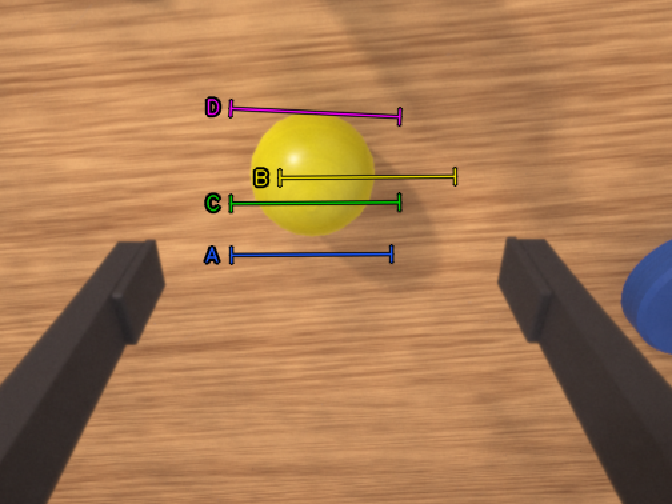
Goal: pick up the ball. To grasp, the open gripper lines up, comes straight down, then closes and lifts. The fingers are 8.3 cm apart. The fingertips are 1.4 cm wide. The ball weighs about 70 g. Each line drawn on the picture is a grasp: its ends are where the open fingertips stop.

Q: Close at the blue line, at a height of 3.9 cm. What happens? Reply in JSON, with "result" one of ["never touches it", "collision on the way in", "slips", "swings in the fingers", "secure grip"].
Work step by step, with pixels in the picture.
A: Open fingertips: (231, 255) and (391, 254)
Way in: clear.
Between the pads: nothing. They close 0.6 cm to the side of it.
Answer: {"result": "never touches it"}
